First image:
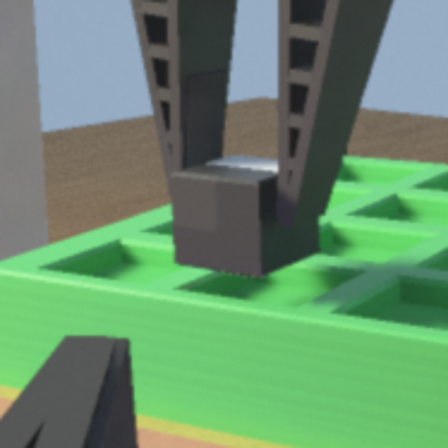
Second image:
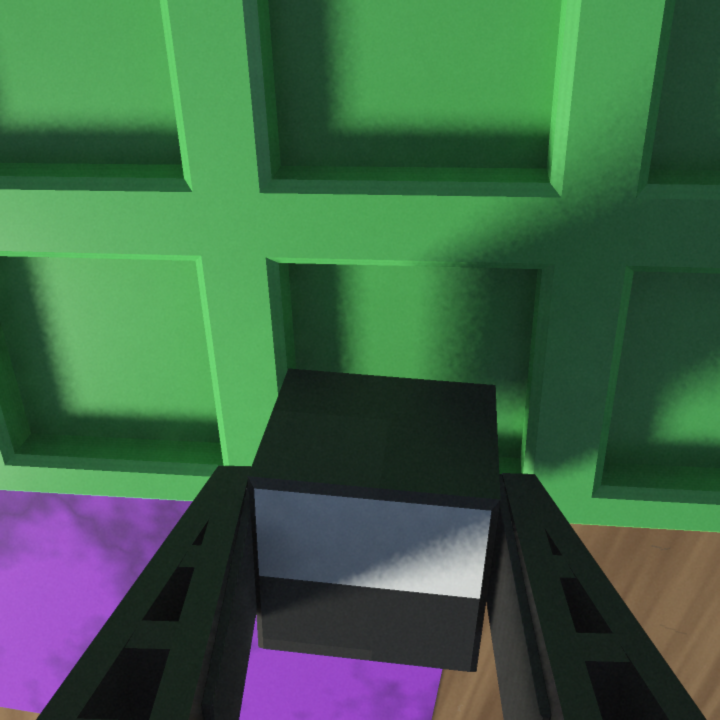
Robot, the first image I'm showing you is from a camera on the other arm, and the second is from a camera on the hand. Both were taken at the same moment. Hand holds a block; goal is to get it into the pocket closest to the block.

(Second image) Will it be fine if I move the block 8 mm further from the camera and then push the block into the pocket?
No. That move goes the wrong way. Roll the block 3 deg anticlockwise, as seen from its tail end. Shift the block 8 mm nearer to the camera. Then guide it straight in.
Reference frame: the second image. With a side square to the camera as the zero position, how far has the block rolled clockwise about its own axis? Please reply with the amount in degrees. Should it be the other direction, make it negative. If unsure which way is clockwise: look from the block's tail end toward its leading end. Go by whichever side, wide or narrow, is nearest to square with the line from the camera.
-5
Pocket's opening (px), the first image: (272, 279)
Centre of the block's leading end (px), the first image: (248, 260)
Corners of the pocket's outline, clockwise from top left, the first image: (179, 288), (252, 256), (361, 271), (294, 305)
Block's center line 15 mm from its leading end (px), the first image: (246, 204)
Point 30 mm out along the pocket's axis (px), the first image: (268, 168)
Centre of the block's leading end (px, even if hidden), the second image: (387, 455)
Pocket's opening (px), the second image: (406, 383)
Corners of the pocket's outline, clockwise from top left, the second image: (276, 266), (542, 273), (522, 486), (293, 474)
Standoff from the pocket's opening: 7 mm
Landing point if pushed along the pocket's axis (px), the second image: (391, 427)
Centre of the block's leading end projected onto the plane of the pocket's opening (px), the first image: (249, 286)
